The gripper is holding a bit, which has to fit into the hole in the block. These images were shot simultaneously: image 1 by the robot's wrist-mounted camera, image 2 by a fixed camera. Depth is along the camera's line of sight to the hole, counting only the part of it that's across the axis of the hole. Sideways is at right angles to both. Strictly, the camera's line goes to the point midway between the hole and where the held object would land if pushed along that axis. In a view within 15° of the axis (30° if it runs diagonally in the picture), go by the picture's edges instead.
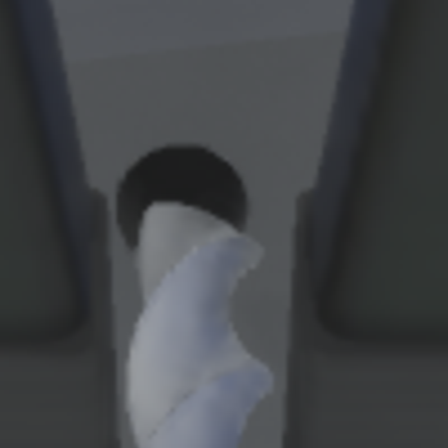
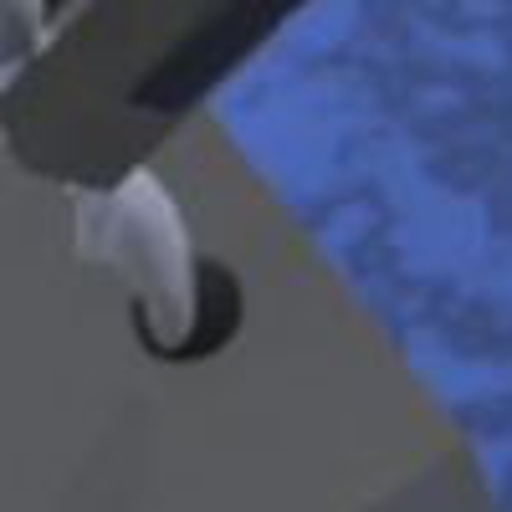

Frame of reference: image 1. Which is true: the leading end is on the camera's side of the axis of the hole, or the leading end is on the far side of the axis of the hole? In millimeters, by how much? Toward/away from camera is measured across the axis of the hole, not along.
far side, 1 mm

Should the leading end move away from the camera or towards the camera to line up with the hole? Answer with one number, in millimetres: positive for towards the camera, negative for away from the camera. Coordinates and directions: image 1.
1

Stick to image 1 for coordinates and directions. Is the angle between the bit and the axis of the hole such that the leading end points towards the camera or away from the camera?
towards
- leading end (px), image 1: (199, 238)
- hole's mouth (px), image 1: (181, 210)
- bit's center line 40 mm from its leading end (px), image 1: (201, 413)
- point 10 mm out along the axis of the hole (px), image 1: (181, 238)
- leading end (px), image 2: (171, 301)
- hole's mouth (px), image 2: (185, 308)
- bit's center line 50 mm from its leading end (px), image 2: (40, 100)
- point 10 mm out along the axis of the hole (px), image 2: (166, 267)
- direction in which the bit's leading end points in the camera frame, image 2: [0.29, 0.49, 0.82]
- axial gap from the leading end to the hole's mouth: 6 mm
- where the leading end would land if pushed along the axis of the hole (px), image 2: (183, 325)
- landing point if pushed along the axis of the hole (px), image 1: (199, 221)

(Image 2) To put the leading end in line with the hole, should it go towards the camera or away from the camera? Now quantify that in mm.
away, 2 mm

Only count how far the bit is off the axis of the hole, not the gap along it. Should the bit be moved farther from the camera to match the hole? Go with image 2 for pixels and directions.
Yes
